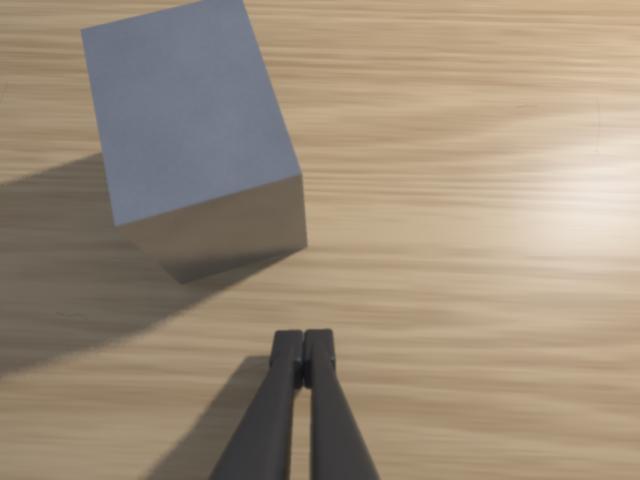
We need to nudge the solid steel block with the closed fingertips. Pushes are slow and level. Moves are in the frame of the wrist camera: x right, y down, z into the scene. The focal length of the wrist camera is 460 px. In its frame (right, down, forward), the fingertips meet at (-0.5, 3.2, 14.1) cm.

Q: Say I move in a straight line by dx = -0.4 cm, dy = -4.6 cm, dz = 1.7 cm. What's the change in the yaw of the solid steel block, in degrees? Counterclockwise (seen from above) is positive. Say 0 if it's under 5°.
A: 20

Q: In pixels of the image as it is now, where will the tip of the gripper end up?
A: (293, 198)

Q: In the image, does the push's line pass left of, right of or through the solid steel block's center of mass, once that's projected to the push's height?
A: Right of it

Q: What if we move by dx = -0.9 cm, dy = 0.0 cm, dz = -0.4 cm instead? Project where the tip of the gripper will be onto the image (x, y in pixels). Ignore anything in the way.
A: (274, 345)
